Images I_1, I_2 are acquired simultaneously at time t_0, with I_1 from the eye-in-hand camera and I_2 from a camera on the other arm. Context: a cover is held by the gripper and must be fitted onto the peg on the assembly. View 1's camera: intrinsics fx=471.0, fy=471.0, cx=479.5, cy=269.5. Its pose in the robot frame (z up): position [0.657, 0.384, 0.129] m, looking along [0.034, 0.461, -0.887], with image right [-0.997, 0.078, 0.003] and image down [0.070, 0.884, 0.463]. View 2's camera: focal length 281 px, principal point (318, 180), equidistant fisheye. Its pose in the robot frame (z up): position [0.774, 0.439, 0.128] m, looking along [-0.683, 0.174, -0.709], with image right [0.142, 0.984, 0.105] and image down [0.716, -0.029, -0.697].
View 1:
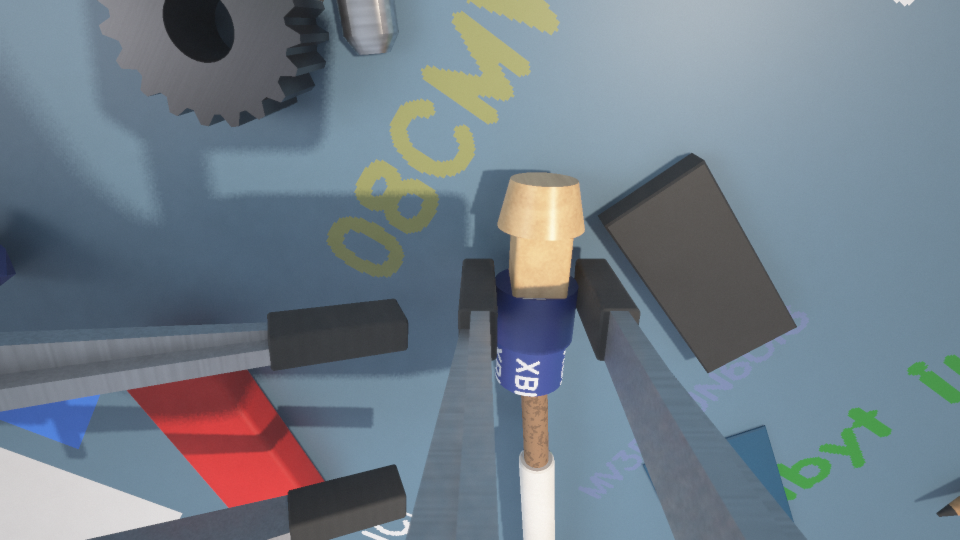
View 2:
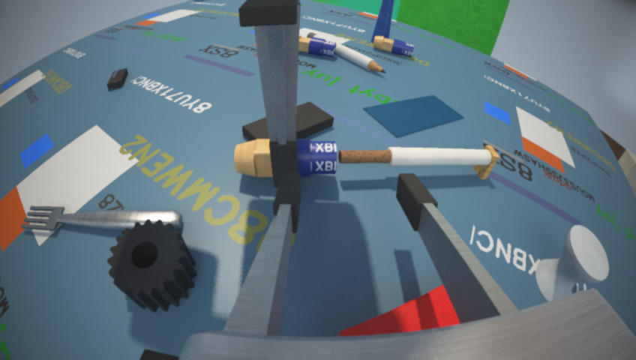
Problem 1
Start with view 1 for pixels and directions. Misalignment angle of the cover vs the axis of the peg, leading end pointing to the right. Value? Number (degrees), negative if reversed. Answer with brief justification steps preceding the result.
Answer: Leading end at (528, 375)
50 mm back along its center line: (541, 215)
If it were straight, that would be at (522, 221)
The difference has a component of 19.4 px to the right
At about 3.94 px/mm, that's 19.4 / 3.94 = 4.9 mm
Its rear end leans asin(4.9 / 50) = 6° that way, so its leading end points to the left
Answer: -6
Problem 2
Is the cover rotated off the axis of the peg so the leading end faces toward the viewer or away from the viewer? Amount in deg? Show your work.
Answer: If it were straight, the cover would be seen about 50° from end-on
It's seen about 55° from end-on
Its rear end leans 55 - 50 = 5° away from the viewer, so its leading end points toward the viewer
Answer: toward, 5°
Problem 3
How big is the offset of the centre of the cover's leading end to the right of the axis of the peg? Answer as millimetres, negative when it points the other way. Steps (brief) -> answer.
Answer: Leading end at (528, 375), peg at (533, 382)
Gap along the axis ≈ 3.5 mm
Pushed straight on, it lands at (528, 385)
Its miss has a component of 5.1 px to the left
Scale that way ≈ 3.29 px/mm
Offset = 5.1 / 3.29 = 1.6 mm
Answer: -1.6
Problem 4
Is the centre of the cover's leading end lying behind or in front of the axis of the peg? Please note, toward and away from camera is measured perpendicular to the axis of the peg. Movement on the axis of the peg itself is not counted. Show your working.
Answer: View 1: leading end at (528, 375), peg at (533, 382)
View 2: leading end at (335, 157), peg at (339, 156)
Let g be the gap along the axis, d the offset away from view 1's camera, and s the offset to the right in view 1
s ≈ -1.6 mm
In view 1 it looks 2.0 mm out along the axis: 0.75 g + 0.66 d = 2.0
In view 2 it looks 0.4 mm across the axis (down is positive): 0.7 d - 0.71 s = 0.4
Solving: g = 3.6 mm, d = -1.1 mm
Answer: in front
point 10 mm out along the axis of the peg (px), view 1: (533, 356)
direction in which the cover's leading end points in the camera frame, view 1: [-0.03, 0.92, 0.39]
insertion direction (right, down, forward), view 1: [0.08, 0.88, 0.46]
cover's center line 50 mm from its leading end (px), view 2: (252, 158)
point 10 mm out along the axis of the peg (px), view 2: (324, 157)
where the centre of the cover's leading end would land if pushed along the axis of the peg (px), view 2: (340, 157)
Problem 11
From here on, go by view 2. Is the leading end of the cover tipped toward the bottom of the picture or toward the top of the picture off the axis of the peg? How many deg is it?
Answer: down, 1°
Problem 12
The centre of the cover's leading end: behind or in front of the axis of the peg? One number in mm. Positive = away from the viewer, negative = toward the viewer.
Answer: -1.8
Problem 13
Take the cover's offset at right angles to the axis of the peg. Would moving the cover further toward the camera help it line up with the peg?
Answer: No
